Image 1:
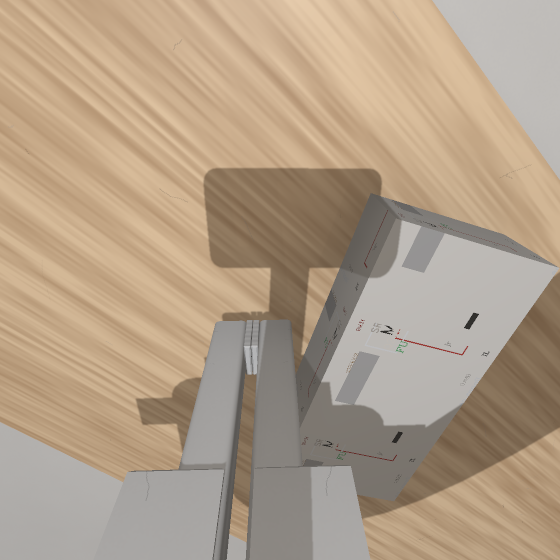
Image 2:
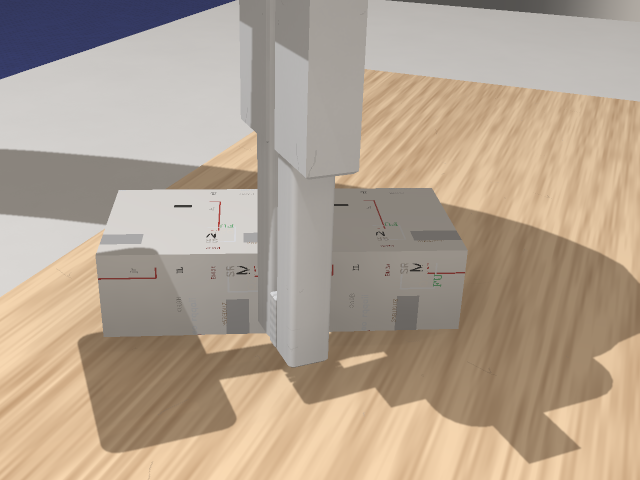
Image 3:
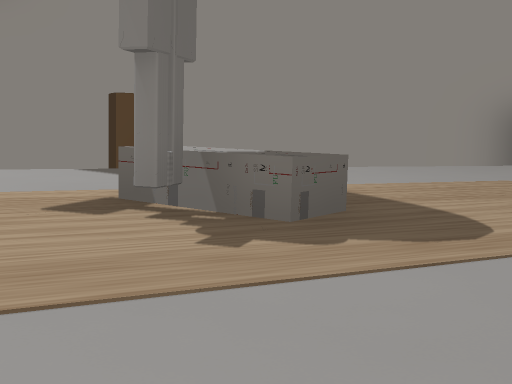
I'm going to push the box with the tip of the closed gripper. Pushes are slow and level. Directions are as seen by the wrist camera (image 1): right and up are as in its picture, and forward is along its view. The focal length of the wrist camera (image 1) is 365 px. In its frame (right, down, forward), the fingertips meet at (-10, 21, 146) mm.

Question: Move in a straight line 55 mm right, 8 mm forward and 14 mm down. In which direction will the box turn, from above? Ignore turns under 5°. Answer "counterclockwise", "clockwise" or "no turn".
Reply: no turn

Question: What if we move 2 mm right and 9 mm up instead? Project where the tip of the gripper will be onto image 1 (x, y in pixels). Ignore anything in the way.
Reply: (258, 310)

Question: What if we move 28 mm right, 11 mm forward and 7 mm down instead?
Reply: (320, 345)

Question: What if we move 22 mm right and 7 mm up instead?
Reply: (310, 315)
